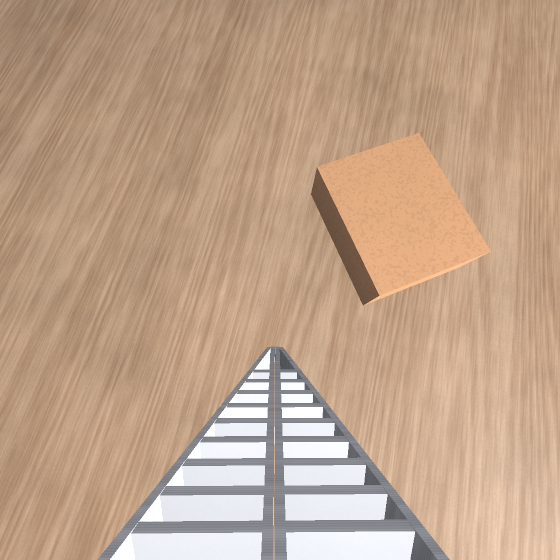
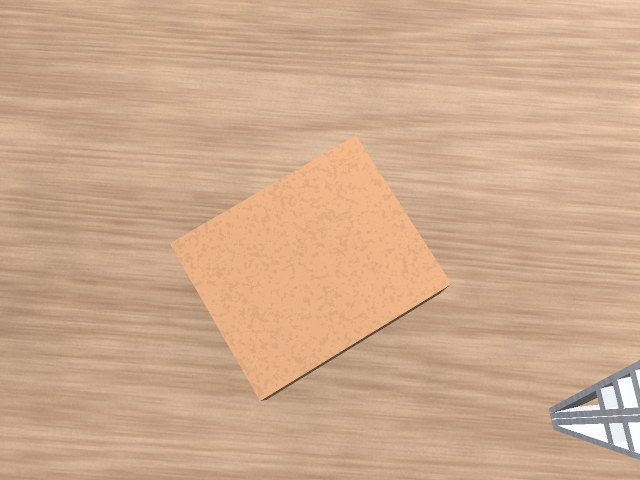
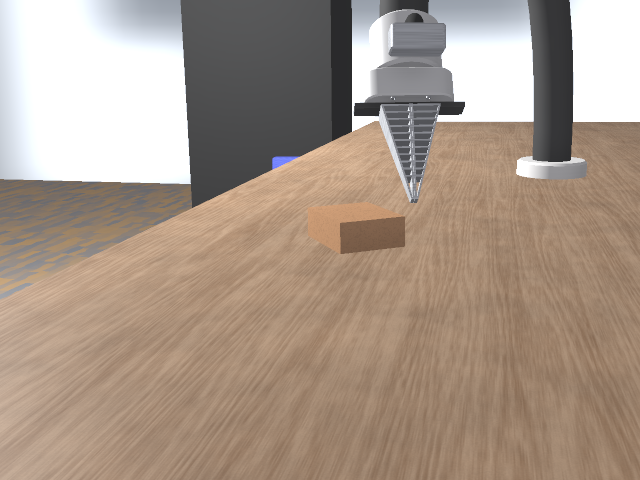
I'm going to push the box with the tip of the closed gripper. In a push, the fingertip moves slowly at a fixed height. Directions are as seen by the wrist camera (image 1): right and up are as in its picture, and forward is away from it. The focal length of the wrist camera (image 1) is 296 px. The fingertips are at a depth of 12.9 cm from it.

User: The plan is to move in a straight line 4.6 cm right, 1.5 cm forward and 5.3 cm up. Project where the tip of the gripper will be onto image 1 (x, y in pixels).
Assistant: (370, 240)

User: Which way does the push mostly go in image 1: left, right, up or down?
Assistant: up

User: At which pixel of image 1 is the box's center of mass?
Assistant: (390, 219)

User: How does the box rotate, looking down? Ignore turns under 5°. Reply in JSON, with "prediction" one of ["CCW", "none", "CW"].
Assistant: {"prediction": "none"}

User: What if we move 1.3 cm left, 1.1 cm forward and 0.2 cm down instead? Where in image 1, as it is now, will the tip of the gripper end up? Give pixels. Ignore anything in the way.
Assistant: (247, 355)

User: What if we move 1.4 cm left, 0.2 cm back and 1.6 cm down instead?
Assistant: (242, 396)

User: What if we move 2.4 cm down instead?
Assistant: (274, 412)

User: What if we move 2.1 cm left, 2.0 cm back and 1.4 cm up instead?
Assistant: (216, 333)

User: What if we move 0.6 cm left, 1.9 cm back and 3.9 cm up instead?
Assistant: (258, 265)

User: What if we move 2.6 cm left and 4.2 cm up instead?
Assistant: (214, 262)
